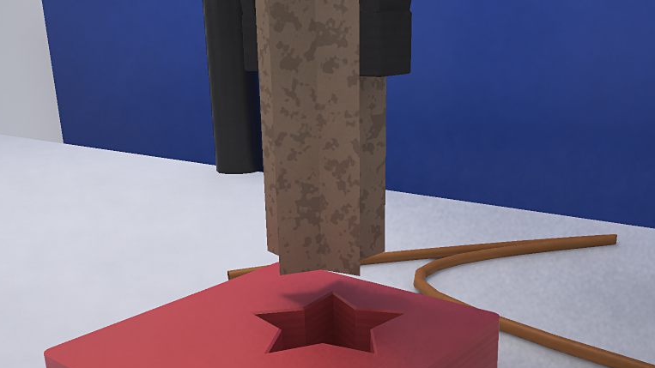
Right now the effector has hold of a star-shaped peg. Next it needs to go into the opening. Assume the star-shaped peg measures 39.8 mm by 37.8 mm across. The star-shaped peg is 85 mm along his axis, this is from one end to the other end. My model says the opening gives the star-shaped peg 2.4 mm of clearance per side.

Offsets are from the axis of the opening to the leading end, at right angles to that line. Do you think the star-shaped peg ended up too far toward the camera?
No

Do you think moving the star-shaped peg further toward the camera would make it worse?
No
